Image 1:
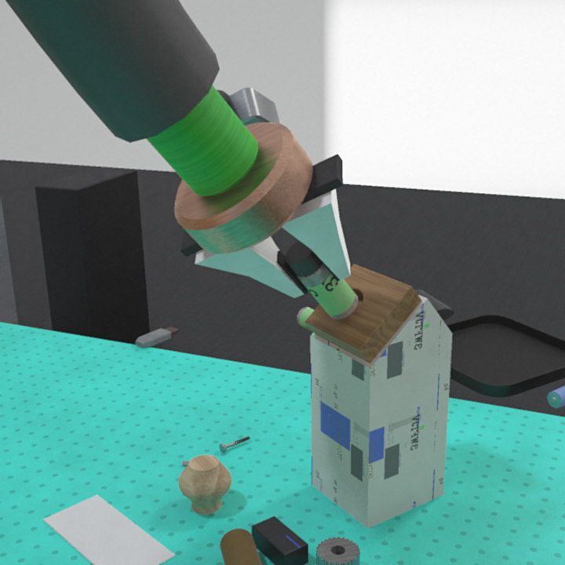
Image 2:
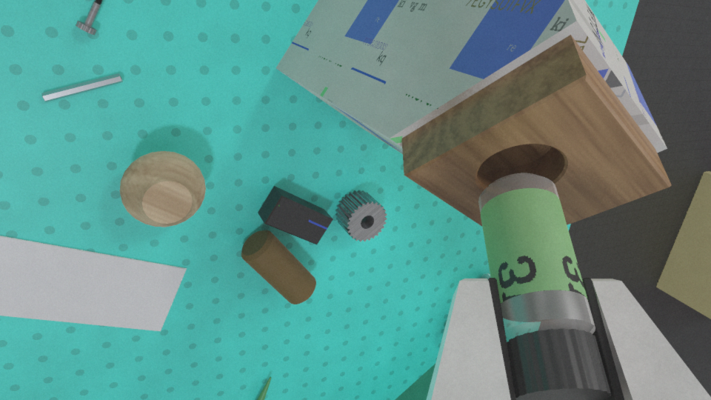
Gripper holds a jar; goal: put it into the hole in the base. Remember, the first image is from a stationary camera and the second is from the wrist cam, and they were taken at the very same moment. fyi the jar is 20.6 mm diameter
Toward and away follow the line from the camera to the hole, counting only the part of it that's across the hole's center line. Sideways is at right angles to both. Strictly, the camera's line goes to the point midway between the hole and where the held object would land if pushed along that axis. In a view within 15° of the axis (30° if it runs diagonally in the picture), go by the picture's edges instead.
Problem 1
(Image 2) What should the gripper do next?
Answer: Shift the jar 2.3 mm to the right and 5.4 mm nearer to the camera. Then slide it straight in.
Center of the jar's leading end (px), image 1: (345, 307)
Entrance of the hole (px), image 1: (346, 302)
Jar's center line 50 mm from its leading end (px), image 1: (303, 256)
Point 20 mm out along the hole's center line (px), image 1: (330, 283)
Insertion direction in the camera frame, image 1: [0.53, 0.61, 0.58]
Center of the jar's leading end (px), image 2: (515, 191)
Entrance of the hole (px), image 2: (520, 172)
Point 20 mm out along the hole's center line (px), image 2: (535, 237)
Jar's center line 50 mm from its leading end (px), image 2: (556, 377)
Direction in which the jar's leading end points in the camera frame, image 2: [0.01, -0.83, 0.56]
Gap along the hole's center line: 1.9 mm
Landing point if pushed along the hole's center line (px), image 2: (514, 185)
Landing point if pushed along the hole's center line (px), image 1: (346, 309)

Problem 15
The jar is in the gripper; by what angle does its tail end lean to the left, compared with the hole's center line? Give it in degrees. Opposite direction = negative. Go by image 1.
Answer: 0

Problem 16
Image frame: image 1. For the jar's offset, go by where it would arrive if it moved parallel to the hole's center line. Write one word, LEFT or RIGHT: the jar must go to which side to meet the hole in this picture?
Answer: RIGHT
